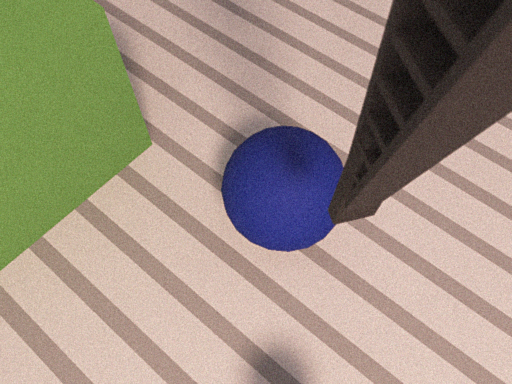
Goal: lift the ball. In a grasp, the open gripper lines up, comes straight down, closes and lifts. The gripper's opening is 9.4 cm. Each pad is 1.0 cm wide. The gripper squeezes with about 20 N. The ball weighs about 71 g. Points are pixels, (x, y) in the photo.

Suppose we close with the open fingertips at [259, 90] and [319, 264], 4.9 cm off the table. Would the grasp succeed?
No.
